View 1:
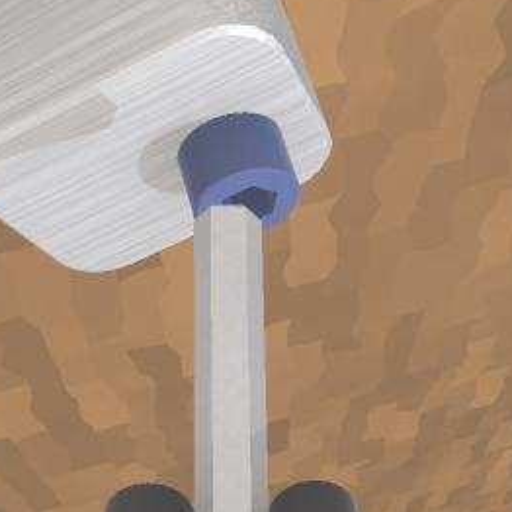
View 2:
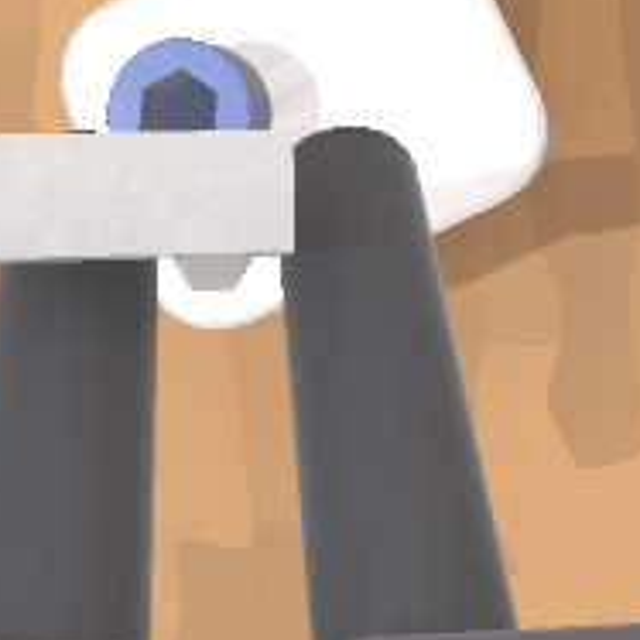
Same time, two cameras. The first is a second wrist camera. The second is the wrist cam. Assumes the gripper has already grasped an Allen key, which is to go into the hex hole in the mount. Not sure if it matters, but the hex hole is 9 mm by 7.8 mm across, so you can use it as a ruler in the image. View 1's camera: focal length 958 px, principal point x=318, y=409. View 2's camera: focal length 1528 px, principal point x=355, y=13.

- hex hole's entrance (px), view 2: x=178, y=112
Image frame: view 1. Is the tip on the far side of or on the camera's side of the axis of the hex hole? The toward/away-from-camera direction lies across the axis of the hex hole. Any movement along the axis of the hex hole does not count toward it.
camera's side
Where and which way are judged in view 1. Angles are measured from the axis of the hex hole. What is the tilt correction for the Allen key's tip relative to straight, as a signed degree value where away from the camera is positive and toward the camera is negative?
+4°
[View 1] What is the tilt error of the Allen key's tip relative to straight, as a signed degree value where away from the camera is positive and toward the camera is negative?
-4°
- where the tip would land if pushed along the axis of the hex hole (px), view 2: x=235, y=247
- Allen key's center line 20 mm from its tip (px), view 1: x=229, y=374
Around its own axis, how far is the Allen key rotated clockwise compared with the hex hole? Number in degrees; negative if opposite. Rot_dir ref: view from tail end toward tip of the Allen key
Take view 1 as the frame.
+24
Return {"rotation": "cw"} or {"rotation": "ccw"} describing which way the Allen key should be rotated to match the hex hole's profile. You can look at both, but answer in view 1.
{"rotation": "ccw"}
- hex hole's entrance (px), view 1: x=248, y=206
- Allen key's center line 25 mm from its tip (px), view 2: x=215, y=232
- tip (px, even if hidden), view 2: x=211, y=253
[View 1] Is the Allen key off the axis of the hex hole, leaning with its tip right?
yes
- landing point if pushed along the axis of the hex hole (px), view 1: x=207, y=150
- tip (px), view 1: x=227, y=217
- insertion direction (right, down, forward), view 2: [0.14, 0.10, 0.99]
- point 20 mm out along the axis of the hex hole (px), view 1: x=288, y=330
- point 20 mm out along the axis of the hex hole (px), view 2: x=121, y=104
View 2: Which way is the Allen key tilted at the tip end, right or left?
Left
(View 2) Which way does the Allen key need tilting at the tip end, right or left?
Right
